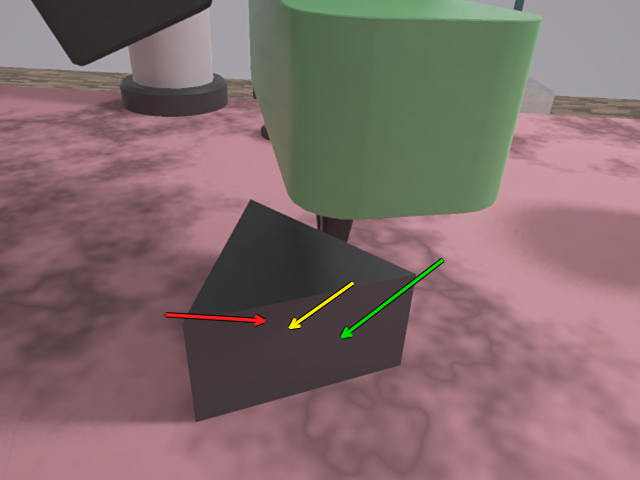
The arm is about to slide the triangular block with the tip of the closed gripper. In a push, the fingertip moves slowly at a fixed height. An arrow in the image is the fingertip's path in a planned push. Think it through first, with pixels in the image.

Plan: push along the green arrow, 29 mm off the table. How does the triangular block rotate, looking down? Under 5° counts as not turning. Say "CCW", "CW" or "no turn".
Center of mass: (285, 304)
Path: (441, 260) to (342, 336)
Looking along the push, its line passes 30 mm left of the center of mass.
Pushing on the left turns it clockwise.
Answer: CW
